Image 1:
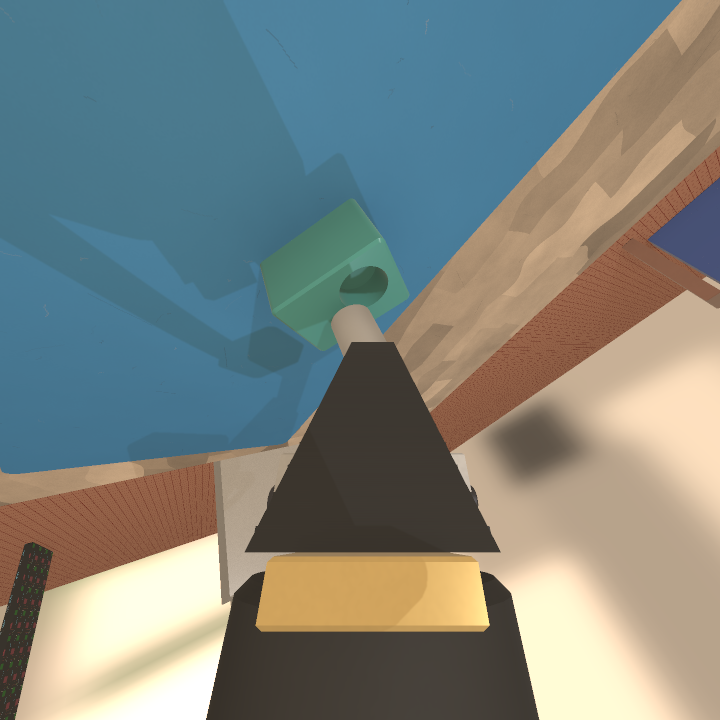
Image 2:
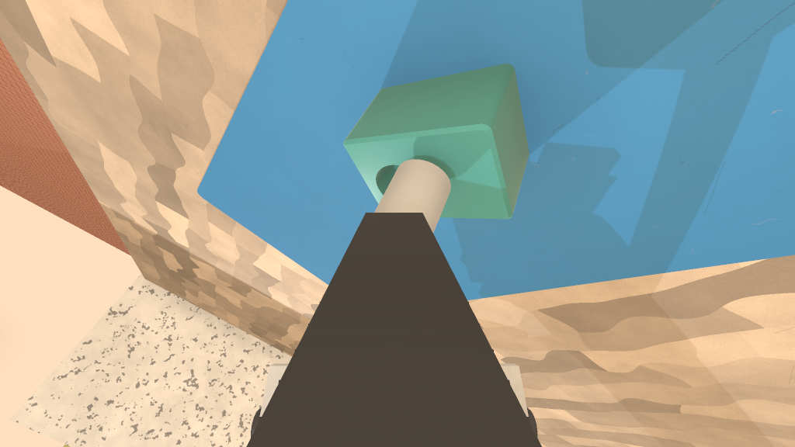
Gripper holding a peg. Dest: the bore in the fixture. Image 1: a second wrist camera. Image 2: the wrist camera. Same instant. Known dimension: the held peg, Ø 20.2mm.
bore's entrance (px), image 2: (403, 188)
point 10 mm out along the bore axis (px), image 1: (372, 303)
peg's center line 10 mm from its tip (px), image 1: (356, 332)
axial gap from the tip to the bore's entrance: 3 mm
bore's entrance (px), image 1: (364, 288)
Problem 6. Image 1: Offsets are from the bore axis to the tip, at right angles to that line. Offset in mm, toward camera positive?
-10 mm
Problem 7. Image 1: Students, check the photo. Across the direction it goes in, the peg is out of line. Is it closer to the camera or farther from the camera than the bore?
Farther
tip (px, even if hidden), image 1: (350, 318)
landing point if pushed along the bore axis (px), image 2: (427, 171)
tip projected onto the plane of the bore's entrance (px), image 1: (348, 313)
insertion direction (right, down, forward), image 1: [-0.37, -0.76, 0.53]
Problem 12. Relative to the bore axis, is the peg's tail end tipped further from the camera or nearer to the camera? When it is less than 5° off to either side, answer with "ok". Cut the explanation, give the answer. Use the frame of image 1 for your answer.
ok
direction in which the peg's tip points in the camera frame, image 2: [0.37, -0.78, 0.51]
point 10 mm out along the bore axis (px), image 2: (394, 206)
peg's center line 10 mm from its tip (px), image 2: (415, 197)
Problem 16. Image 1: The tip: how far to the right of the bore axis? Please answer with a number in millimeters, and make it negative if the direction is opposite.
-12
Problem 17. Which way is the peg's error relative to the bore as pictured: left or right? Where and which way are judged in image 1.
Left
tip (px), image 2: (425, 177)
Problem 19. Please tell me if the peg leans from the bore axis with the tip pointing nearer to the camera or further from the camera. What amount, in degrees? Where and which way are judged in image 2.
1° nearer
